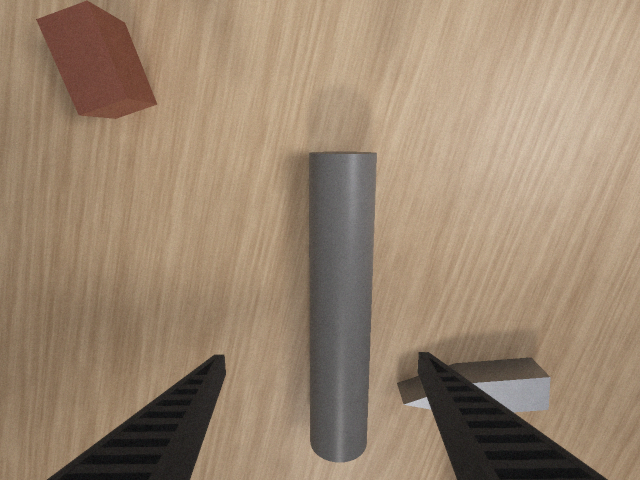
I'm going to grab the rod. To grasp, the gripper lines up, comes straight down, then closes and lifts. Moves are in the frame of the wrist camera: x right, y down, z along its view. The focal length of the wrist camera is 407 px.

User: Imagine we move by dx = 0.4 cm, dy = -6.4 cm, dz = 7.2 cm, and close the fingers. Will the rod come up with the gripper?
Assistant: Yes

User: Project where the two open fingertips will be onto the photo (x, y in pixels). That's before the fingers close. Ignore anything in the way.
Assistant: [266, 192] and [390, 191]

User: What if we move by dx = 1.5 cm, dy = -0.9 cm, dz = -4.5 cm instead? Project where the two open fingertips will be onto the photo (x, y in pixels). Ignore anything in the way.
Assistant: [246, 386] and [540, 383]

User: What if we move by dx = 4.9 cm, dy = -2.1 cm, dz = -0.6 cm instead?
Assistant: [380, 301] and [583, 299]
